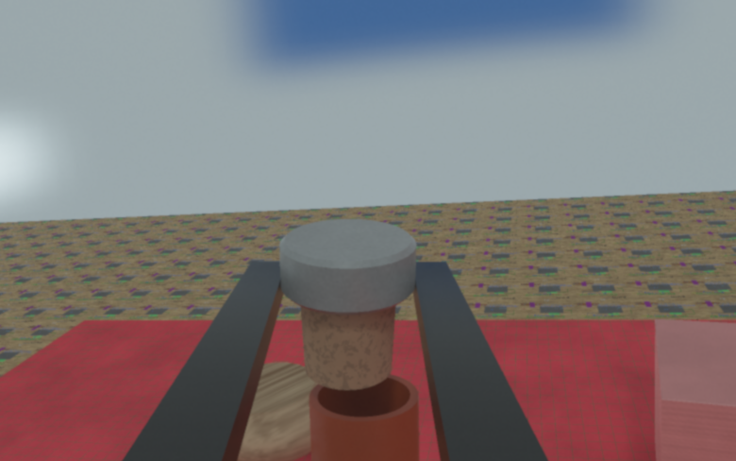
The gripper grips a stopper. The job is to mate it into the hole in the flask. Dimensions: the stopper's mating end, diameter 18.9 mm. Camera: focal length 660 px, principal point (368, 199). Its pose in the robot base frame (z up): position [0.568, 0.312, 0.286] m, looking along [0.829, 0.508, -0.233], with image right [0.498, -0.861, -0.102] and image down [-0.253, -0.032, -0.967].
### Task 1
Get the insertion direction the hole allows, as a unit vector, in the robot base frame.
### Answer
[-0.11, 0.03, -0.99]

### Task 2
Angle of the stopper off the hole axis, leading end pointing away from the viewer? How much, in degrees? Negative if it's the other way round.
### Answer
7

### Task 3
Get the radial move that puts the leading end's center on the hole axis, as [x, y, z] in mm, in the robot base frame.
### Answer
[4.6, -0.7, -0.5]

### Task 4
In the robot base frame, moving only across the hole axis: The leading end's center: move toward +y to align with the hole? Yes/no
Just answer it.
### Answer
no

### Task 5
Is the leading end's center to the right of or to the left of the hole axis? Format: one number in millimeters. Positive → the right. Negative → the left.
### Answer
-3.0

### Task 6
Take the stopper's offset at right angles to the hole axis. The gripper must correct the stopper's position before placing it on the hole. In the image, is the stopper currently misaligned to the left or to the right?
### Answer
To the left

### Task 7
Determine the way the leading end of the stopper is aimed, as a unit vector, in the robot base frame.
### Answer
[-0.02, 0.11, -0.99]

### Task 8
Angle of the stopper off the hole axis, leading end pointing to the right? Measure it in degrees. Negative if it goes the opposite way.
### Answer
-1

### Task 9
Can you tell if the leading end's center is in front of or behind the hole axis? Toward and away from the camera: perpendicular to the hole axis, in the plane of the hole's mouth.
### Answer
in front

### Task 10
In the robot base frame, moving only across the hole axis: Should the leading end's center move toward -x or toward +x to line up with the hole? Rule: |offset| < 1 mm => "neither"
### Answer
+x

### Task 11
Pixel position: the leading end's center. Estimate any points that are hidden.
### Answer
(348, 366)

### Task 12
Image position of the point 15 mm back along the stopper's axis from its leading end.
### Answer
(348, 298)

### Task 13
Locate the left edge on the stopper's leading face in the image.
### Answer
(305, 366)

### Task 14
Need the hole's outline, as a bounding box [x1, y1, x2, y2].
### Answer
[317, 375, 410, 416]

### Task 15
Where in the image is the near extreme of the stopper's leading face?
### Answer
(348, 389)

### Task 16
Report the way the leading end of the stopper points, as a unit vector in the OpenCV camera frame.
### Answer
[-0.01, 0.96, 0.28]

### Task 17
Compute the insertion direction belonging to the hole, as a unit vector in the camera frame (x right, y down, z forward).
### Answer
[0.02, 0.99, 0.16]

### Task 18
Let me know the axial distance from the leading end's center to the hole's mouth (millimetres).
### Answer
8.0

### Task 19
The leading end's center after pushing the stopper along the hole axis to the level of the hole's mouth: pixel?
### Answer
(349, 402)

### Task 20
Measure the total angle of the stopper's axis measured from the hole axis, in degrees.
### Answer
7

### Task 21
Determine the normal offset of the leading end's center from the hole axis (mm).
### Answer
4.7
